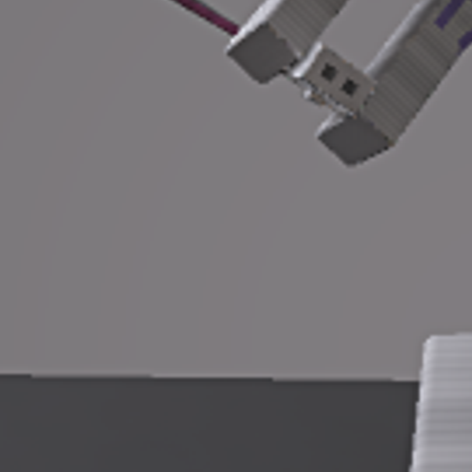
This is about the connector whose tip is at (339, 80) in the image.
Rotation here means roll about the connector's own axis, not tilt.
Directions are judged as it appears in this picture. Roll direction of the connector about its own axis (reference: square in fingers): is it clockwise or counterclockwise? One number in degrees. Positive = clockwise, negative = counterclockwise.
-9
